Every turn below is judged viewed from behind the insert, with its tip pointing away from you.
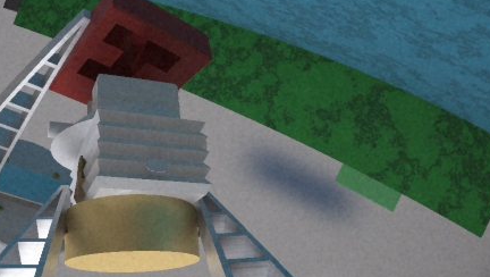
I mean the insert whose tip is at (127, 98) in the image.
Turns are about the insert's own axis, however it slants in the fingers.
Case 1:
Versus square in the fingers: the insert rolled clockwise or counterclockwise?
Clockwise

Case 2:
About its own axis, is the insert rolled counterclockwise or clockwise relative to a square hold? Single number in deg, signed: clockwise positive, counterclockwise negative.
16
